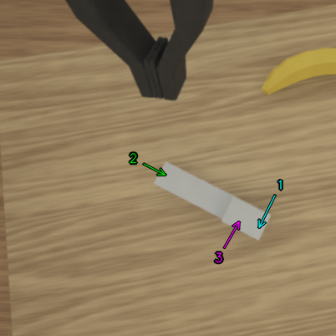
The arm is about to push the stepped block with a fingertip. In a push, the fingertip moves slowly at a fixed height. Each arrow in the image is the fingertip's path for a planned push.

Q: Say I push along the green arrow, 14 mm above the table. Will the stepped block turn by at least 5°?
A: No.
